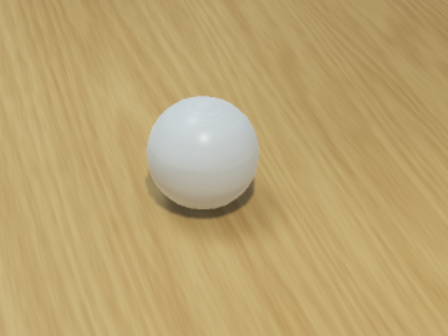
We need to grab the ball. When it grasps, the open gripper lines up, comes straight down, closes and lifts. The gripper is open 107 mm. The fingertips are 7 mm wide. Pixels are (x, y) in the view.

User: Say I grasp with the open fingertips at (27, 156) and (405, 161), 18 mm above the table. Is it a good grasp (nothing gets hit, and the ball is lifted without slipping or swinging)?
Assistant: Yes
